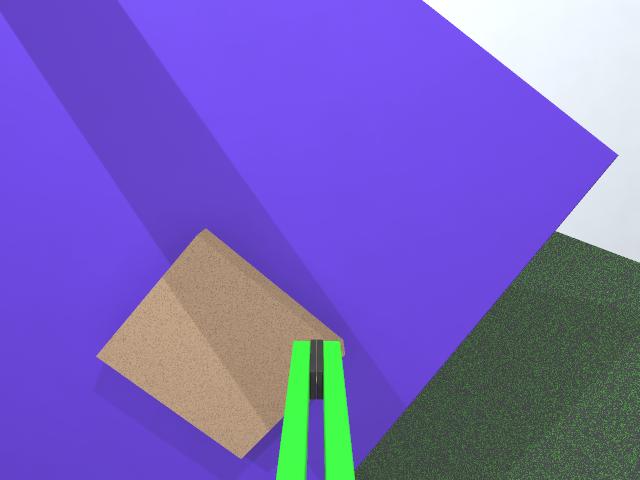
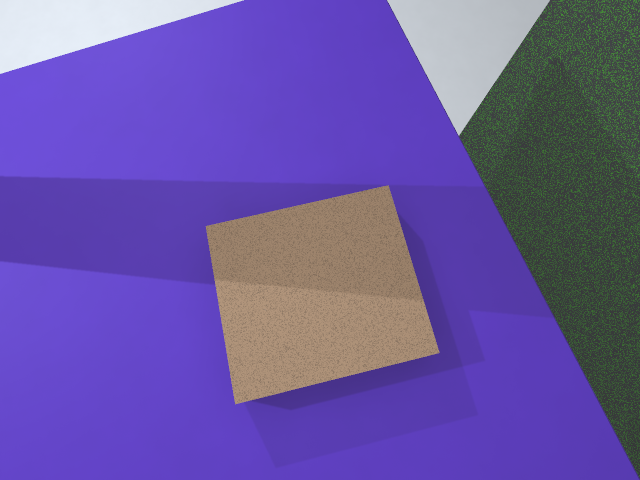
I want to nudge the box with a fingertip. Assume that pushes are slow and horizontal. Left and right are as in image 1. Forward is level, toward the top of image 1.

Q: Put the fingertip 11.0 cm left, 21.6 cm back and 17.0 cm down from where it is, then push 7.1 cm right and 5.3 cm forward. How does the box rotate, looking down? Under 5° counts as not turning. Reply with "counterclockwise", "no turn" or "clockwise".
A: counterclockwise
